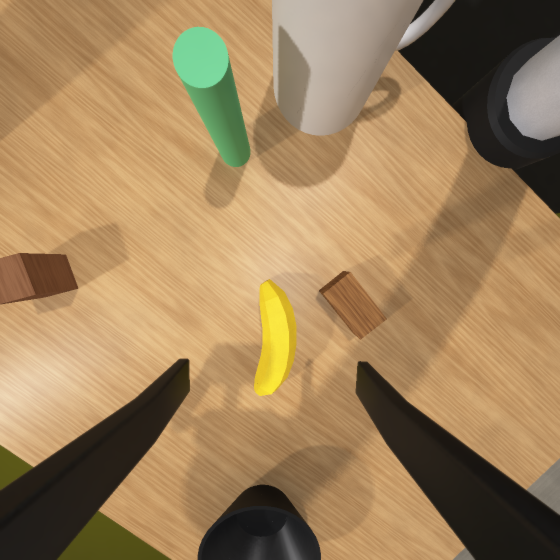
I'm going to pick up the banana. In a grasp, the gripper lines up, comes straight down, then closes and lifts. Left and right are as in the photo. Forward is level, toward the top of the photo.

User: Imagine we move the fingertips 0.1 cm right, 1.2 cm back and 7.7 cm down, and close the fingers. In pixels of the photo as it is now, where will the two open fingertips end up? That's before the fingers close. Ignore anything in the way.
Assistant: [228, 339] and [323, 341]

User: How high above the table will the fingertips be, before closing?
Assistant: 0.8 cm

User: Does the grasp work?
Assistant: Yes.

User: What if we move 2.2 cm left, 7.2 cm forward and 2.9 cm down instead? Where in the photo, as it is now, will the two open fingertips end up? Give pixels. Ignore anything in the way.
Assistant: [169, 243] and [308, 247]

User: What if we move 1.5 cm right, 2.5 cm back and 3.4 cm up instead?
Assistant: [193, 494] and [431, 495]

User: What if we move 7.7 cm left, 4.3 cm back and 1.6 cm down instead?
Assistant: [79, 427] and [223, 428]

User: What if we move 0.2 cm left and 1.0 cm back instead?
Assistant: [186, 394] and [351, 396]
